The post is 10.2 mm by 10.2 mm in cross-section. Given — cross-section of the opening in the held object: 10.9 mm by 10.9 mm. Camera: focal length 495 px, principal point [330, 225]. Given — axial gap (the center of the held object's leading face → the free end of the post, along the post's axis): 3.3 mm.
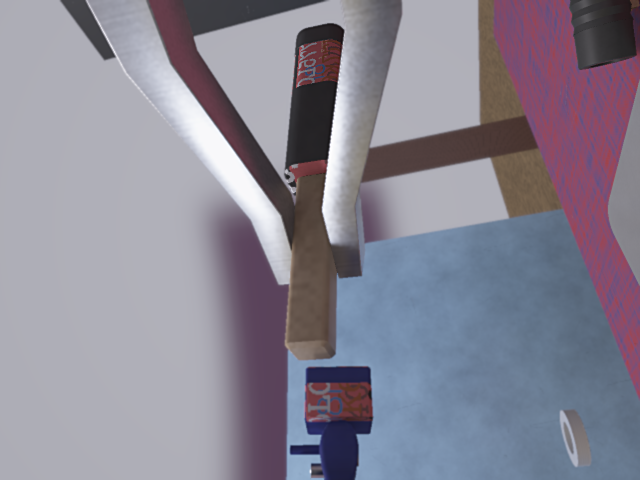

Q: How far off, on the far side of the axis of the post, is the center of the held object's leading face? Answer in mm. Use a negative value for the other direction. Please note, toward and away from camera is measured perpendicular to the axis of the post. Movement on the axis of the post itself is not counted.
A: 6
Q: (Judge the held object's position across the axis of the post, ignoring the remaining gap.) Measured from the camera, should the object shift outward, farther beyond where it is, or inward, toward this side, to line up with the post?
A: Inward
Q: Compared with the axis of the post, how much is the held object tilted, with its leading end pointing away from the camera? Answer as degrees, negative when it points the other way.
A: 3
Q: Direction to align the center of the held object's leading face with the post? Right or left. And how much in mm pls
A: left, 7 mm
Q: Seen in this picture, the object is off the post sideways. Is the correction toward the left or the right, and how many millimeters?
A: Toward the left, 7 mm
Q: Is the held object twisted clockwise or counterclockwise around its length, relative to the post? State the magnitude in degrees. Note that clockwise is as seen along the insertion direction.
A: clockwise, 13 degrees
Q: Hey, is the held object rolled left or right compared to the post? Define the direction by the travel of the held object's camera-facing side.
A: right
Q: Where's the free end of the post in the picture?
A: [310, 353]
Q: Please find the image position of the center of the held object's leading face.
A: [338, 377]
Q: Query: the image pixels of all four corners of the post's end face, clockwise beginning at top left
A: [288, 348], [323, 346], [332, 358], [299, 360]
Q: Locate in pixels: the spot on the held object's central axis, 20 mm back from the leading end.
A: [339, 470]
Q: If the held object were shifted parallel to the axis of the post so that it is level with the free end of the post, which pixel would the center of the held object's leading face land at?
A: [338, 363]
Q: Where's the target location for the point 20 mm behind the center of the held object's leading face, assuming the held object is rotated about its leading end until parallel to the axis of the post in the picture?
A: [337, 470]
